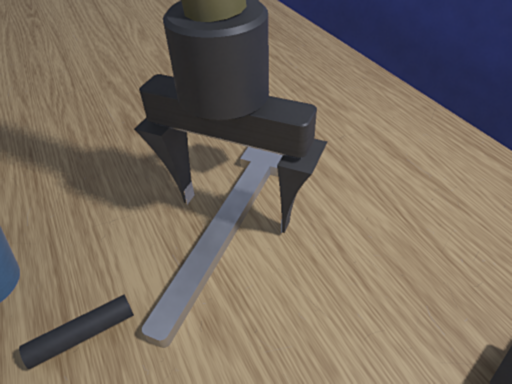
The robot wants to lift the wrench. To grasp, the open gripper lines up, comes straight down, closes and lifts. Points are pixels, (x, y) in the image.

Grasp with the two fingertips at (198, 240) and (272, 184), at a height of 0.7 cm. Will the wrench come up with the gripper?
No
